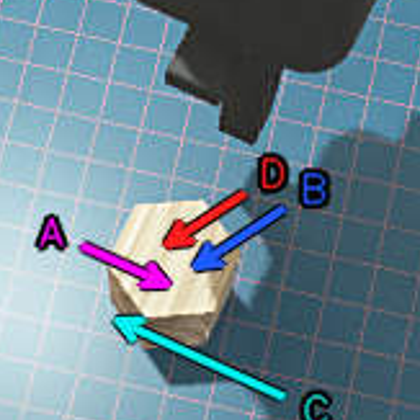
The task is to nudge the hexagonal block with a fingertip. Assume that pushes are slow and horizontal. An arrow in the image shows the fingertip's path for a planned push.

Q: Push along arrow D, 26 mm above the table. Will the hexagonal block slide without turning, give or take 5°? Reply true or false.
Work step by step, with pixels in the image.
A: The push goes from (242, 194) to (168, 243).
In the image, it goes mostly left.
The center of mass is at (172, 278). Projected to the push's height, it's at (172, 272).
The push's line passes above the center of mass.
Pushing left, above the center of mass, turns it counterclockwise.
Answer: false
